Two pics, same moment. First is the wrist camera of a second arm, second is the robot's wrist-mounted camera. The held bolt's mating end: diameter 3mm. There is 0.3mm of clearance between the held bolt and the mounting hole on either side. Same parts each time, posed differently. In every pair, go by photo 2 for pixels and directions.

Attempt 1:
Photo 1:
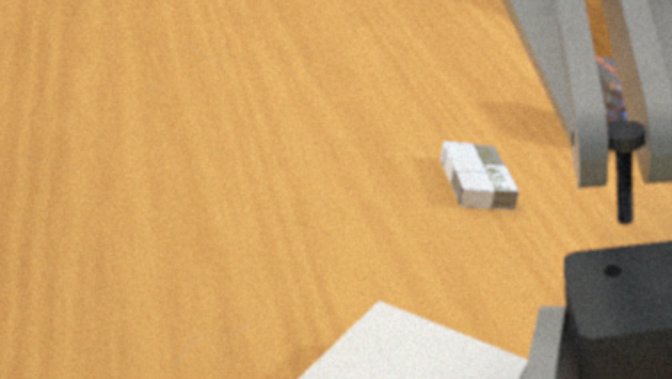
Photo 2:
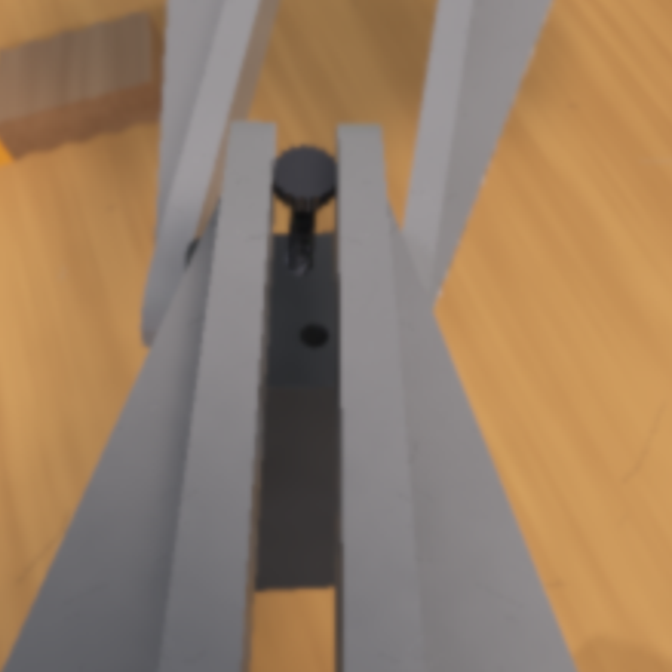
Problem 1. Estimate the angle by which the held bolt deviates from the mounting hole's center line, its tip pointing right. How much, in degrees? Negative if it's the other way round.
-1
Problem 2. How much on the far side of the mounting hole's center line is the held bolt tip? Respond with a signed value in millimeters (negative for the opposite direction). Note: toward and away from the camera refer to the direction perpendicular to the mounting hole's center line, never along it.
0.9
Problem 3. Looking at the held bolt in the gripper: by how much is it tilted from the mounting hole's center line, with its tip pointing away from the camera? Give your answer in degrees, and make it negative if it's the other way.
5
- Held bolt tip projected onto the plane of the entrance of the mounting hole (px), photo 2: [298, 328]
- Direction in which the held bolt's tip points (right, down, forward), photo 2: [-0.07, 0.69, 0.72]

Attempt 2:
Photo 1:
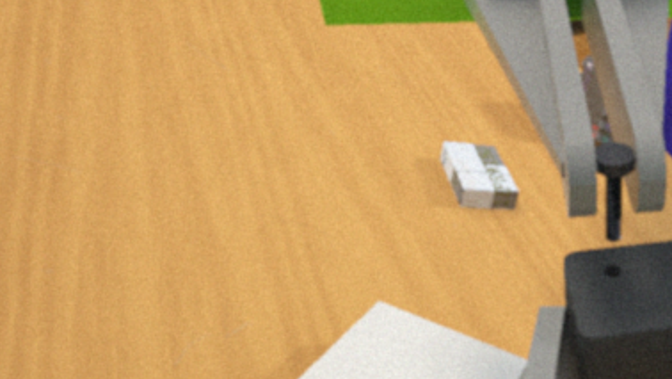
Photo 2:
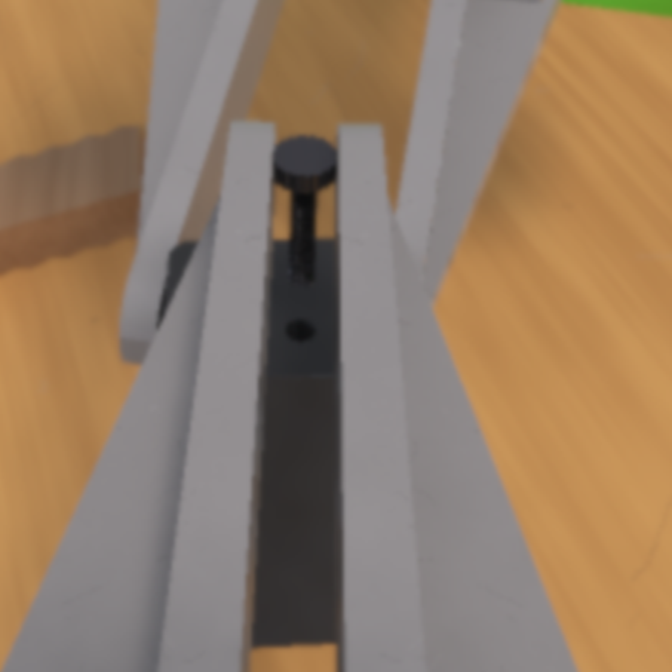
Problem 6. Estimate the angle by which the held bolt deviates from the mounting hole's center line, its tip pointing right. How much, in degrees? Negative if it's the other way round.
0
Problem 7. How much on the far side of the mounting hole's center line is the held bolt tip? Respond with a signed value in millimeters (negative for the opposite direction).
0.0
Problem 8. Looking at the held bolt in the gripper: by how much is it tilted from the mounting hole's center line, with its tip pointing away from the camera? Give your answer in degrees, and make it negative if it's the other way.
0
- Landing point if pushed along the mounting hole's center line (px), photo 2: [300, 330]
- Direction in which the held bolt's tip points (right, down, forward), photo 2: [-0.05, 0.85, 0.53]

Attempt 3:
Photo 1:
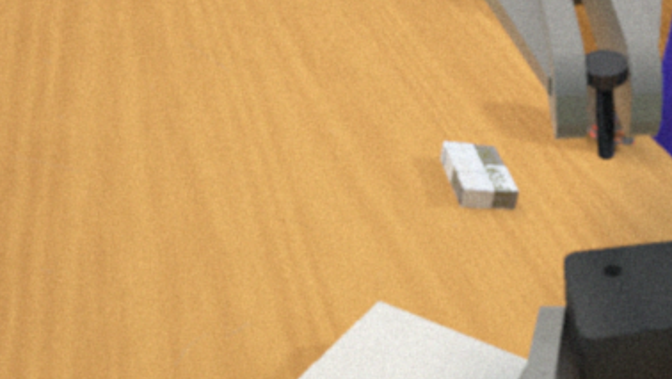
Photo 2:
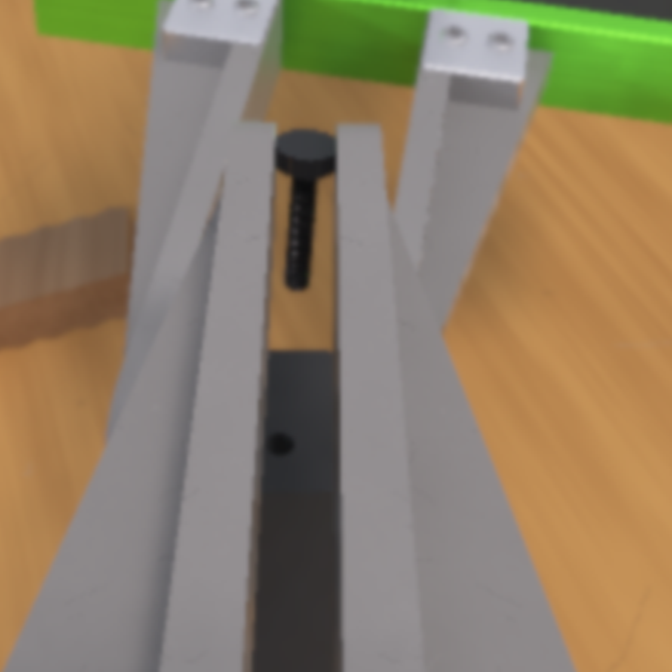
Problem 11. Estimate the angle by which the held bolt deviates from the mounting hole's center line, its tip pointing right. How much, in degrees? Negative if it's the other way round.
-2
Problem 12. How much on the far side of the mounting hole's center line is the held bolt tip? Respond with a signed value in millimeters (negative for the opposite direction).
-0.3
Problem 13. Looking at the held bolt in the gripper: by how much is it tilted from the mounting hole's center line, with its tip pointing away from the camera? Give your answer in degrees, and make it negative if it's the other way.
-7
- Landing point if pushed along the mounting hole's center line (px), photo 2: [290, 445]
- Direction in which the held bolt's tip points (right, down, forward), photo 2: [-0.09, 0.92, 0.39]
